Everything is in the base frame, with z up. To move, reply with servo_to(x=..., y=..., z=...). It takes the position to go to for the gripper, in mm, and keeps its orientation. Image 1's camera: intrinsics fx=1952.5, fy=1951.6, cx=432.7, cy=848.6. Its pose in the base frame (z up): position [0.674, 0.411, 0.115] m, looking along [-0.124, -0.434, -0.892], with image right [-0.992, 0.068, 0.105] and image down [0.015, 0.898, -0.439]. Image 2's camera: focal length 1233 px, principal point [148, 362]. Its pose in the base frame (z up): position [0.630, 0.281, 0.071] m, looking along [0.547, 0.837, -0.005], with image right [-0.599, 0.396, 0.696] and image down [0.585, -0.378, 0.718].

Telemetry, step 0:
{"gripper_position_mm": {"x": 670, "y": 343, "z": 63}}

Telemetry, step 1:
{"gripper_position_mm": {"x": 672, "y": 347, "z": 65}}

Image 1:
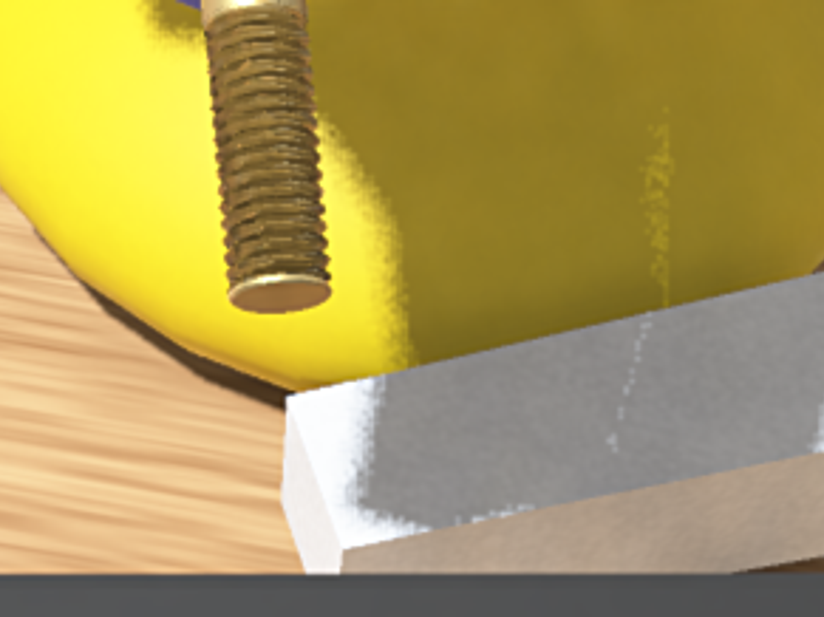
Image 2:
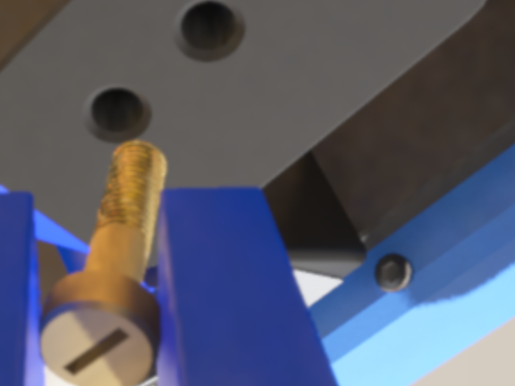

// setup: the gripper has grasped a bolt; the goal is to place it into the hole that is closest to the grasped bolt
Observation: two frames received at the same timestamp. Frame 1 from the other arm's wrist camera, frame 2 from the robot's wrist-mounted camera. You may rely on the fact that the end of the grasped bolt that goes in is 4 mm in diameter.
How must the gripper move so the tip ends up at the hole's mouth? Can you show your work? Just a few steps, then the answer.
Now at {"x": 672, "y": 347, "z": 65}
Move by {"x": 3, "y": 9, "z": -5}
x: 672 + 3 = 675
y: 347 + 9 = 356
z: 65 - 5 = 60
Answer: servo_to(x=675, y=356, z=60)
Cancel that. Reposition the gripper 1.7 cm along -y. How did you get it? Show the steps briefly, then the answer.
Now at {"x": 672, "y": 347, "z": 65}
Move by {"x": 0, "y": -17, "z": 0}
x: 672 + 0 = 672
y: 347 - 17 = 330
z: 65 + 0 = 65
Answer: servo_to(x=672, y=330, z=65)
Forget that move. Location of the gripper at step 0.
{"x": 670, "y": 343, "z": 63}
